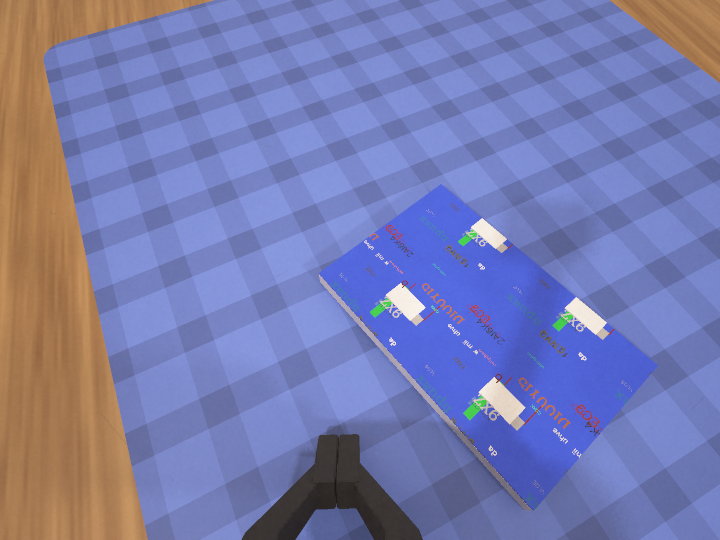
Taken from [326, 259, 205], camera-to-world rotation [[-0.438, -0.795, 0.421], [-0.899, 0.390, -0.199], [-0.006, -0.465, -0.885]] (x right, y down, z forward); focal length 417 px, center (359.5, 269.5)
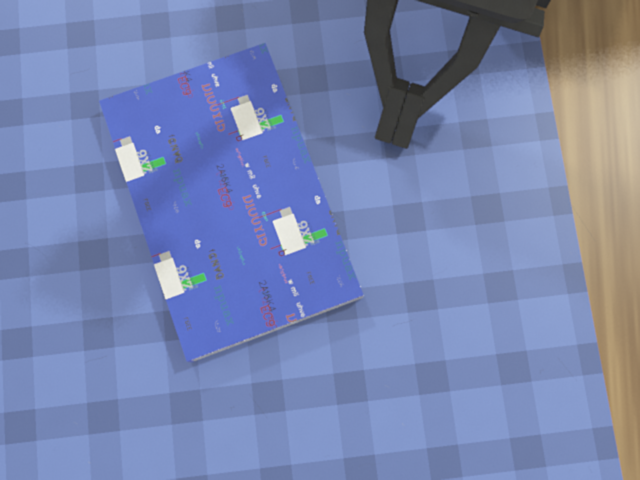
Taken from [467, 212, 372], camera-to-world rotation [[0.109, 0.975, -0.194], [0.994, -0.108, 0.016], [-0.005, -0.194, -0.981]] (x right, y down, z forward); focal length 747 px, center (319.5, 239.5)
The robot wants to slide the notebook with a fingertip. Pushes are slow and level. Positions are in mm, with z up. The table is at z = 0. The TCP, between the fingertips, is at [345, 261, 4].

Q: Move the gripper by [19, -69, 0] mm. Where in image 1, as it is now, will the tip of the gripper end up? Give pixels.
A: [450, 343]

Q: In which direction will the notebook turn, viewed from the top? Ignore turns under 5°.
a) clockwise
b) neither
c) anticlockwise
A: b

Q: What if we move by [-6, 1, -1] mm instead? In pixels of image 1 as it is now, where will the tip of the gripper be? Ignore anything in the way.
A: [343, 461]

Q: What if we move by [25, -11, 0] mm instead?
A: [338, 383]

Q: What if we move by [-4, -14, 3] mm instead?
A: [371, 439]
